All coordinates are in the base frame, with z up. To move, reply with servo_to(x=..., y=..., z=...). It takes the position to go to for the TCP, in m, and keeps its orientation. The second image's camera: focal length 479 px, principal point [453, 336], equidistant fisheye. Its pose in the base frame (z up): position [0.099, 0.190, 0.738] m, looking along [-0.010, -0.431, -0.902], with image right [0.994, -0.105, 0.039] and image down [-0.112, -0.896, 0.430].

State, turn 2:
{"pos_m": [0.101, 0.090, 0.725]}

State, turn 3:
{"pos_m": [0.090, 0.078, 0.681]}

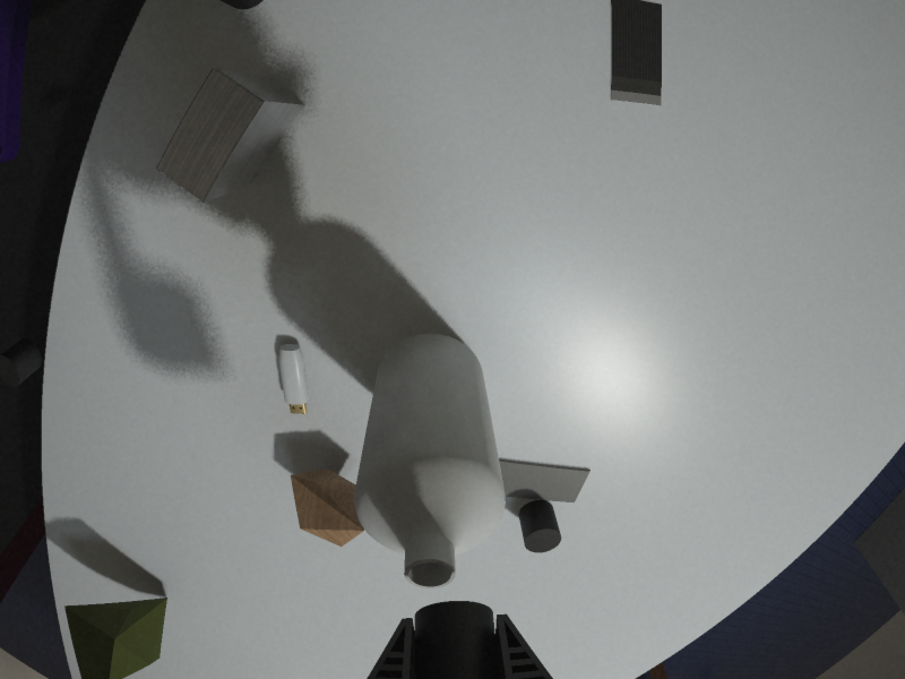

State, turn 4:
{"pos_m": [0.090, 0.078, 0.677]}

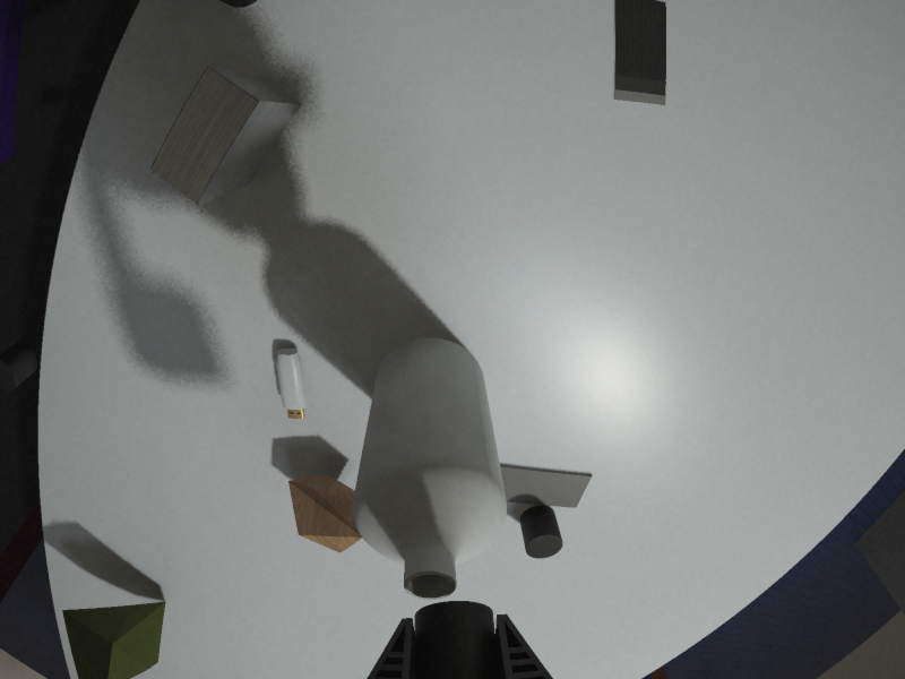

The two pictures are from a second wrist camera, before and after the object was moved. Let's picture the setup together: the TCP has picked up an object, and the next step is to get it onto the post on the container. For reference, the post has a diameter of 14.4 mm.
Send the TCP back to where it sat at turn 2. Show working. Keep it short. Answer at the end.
Now at [0.090, 0.078, 0.677]
Move by [0.011, 0.012, 0.048]
x: 0.090 + 0.011 = 0.101
y: 0.078 + 0.012 = 0.090
z: 0.677 + 0.048 = 0.725
=> servo_to(x=0.101, y=0.090, z=0.725)
